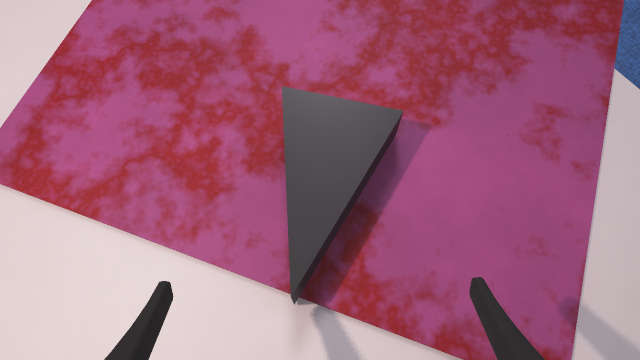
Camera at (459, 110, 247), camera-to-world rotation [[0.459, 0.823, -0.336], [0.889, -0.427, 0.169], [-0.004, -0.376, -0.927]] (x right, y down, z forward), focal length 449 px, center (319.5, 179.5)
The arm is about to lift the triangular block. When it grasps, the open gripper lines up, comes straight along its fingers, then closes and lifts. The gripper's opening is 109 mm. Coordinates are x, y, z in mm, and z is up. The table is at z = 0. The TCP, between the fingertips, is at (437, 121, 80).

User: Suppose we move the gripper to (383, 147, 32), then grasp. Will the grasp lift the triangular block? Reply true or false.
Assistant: false

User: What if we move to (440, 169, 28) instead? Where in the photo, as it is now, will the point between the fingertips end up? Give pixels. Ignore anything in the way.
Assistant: (411, 264)

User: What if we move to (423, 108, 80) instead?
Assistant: (274, 270)
